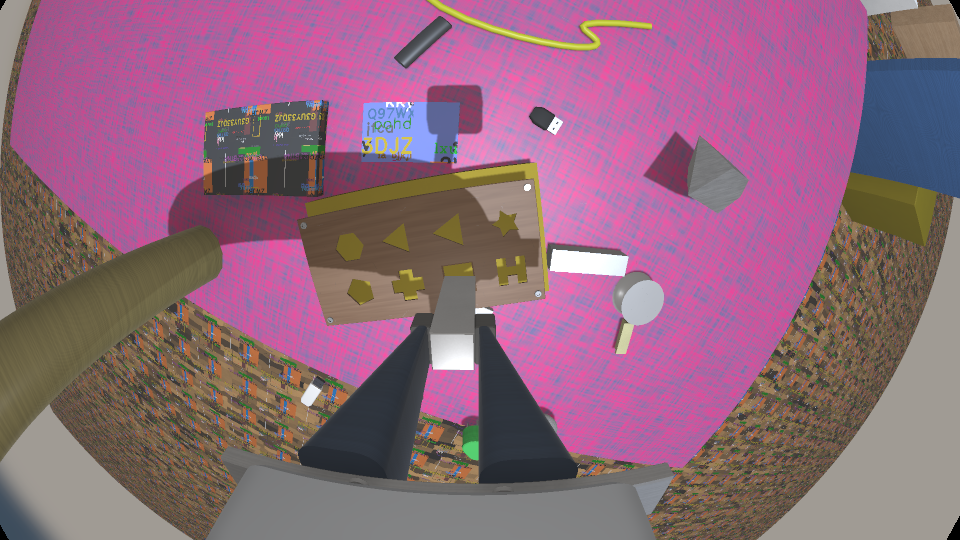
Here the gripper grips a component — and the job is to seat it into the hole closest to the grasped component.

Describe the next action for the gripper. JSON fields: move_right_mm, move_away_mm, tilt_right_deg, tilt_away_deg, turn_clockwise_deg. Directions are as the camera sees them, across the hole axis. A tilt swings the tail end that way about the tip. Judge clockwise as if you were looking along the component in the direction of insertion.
{"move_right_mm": -1.5, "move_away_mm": 2.7, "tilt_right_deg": 1, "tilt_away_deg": 0, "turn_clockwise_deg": -8}
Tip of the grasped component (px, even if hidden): (460, 290)
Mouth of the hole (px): (459, 278)
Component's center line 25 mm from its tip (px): (458, 306)
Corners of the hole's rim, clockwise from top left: (442, 266), (471, 262), (475, 289), (447, 293)
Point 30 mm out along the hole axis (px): (457, 294)
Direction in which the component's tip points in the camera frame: [0.00, -0.31, 0.95]
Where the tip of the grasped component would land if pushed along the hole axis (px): (461, 275)
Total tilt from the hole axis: 1 degree
